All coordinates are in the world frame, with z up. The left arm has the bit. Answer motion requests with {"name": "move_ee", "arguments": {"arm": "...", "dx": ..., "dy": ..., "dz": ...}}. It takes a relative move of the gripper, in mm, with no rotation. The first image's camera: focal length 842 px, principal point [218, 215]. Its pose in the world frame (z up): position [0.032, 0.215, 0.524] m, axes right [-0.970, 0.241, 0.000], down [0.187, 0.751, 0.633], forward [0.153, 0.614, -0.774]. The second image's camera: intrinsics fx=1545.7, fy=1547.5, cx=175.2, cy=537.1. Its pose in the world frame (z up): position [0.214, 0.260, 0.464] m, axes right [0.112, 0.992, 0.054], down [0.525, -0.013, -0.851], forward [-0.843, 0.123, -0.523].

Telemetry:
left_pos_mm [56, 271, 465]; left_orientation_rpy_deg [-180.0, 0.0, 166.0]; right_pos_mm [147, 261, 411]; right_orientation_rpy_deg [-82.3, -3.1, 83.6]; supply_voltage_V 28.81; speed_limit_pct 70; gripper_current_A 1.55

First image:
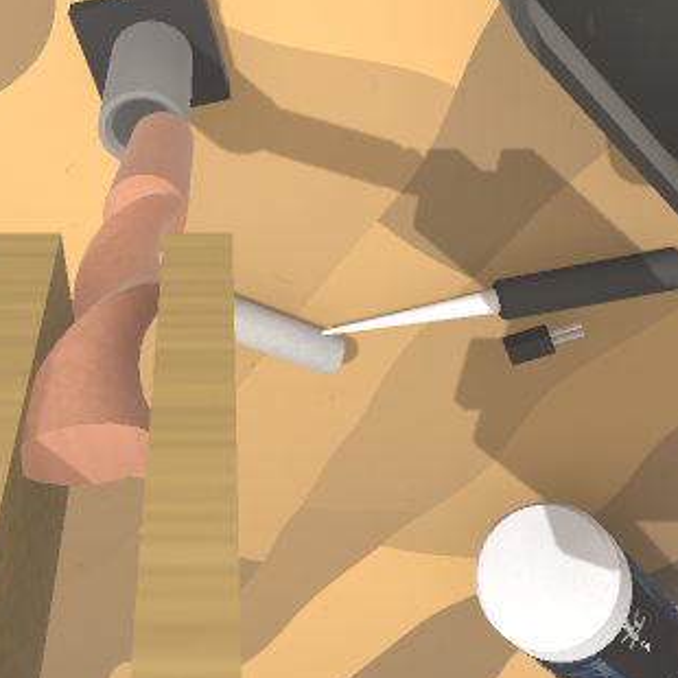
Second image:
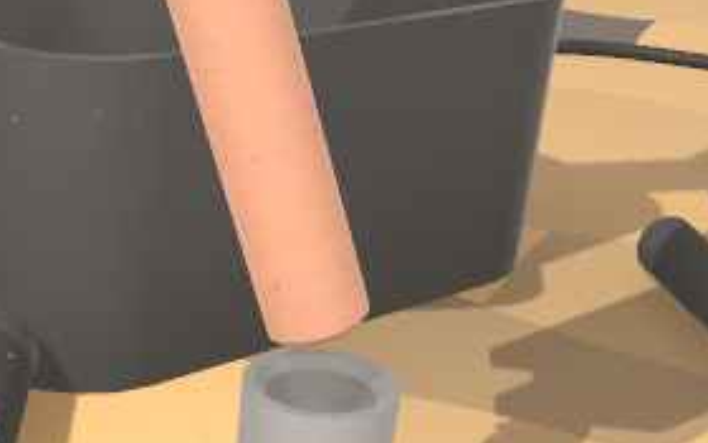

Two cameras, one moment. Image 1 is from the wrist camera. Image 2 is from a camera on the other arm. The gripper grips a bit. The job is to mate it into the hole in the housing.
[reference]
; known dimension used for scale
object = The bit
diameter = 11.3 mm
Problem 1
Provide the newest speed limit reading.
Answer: 70%
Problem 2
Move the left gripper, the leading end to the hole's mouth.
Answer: {"name": "move_ee", "arguments": {"arm": "left", "dx": 4, "dy": 0, "dz": -4}}
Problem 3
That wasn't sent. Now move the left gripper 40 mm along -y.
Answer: {"name": "move_ee", "arguments": {"arm": "left", "dx": 0, "dy": -40, "dz": 0}}
